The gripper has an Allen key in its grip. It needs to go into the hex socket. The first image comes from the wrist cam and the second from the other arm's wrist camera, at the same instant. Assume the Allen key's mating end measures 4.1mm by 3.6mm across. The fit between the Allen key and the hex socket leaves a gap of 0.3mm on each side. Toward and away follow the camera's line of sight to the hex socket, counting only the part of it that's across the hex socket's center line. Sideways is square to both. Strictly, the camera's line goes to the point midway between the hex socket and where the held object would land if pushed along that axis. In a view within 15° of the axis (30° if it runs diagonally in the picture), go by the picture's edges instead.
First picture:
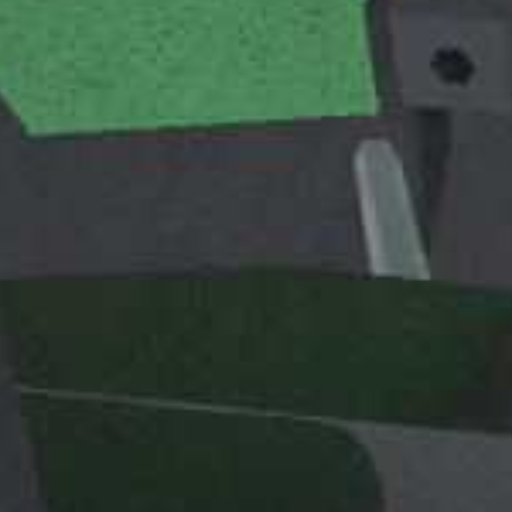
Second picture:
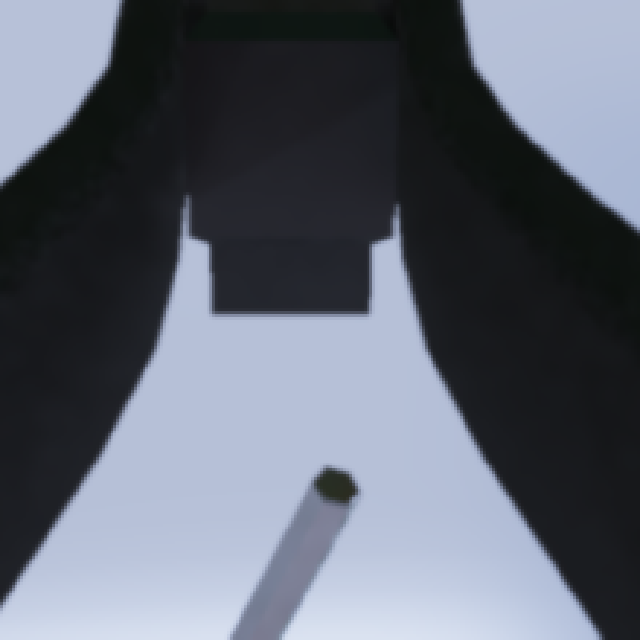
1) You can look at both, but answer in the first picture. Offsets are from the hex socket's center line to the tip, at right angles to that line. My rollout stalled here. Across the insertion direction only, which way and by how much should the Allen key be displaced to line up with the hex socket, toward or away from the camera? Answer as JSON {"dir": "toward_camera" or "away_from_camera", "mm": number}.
{"dir": "toward_camera", "mm": 2.5}
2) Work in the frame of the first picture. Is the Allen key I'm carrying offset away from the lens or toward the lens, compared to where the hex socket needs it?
It's offset away from the lens.
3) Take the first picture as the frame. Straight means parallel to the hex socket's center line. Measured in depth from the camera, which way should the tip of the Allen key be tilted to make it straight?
Toward the camera
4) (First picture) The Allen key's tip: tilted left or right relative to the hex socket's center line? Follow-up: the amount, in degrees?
9° left
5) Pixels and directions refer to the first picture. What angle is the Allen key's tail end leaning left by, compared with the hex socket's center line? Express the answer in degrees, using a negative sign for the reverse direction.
-9
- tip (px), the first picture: (376, 157)
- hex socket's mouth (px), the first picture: (452, 66)
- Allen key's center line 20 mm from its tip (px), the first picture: (388, 217)
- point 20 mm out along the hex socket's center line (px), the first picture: (406, 167)
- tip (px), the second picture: (338, 485)
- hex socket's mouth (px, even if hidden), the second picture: (291, 281)
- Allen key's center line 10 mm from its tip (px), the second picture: (297, 561)
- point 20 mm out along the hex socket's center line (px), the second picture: (291, 508)
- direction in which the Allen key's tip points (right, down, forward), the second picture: [0.32, -0.76, -0.57]
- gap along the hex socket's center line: 17.2 mm
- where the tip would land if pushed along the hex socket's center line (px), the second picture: (339, 288)
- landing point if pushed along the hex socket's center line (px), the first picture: (418, 71)
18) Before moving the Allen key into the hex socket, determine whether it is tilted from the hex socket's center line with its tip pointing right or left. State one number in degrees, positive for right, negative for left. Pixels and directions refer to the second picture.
19
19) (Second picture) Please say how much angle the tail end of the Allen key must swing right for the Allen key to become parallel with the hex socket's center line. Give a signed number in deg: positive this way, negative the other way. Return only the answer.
19
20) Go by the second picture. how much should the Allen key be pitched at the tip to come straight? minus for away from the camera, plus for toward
-17°
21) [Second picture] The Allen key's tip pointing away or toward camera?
toward
